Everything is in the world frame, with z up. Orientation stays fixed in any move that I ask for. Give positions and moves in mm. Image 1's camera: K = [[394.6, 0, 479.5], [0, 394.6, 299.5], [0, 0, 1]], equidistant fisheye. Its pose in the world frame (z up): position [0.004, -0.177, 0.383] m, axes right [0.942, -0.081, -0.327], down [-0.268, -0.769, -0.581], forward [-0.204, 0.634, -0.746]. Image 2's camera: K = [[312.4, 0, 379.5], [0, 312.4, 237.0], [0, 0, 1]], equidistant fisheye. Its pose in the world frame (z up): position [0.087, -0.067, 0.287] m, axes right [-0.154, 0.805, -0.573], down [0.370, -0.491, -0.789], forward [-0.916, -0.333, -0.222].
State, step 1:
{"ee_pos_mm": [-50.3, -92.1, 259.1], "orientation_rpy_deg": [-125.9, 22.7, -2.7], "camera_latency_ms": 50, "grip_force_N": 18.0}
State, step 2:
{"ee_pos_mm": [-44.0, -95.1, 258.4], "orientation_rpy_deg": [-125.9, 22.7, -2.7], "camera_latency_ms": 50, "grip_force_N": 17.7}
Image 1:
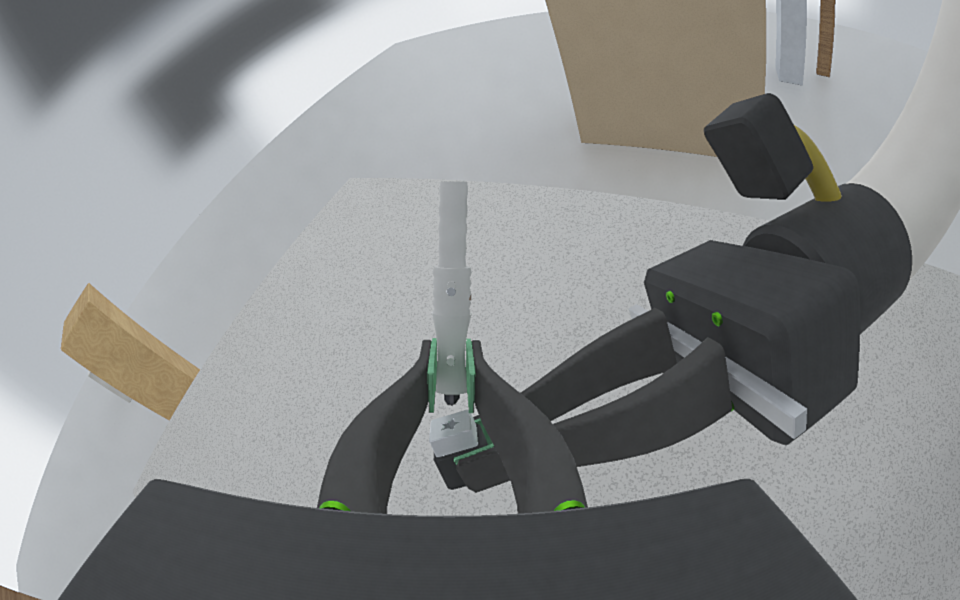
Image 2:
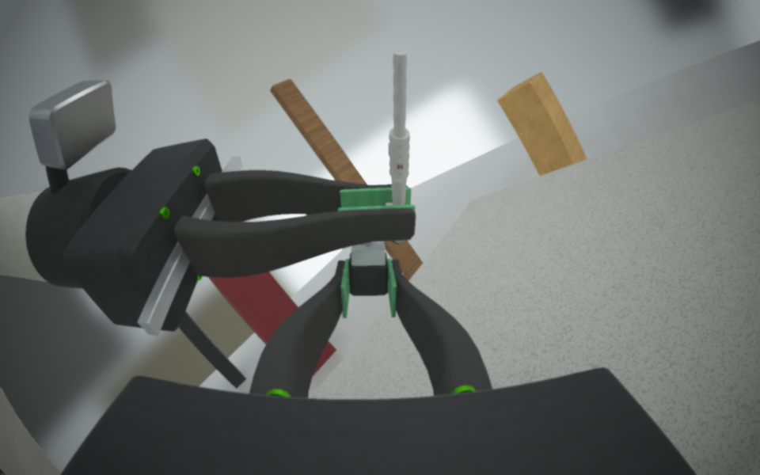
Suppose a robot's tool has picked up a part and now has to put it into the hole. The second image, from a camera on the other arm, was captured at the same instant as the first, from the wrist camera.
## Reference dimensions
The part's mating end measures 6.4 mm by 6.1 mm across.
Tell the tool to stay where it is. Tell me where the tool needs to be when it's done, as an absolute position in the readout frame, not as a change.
[-44.0, -95.1, 258.4]
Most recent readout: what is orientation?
[-125.9, 22.7, -2.7]
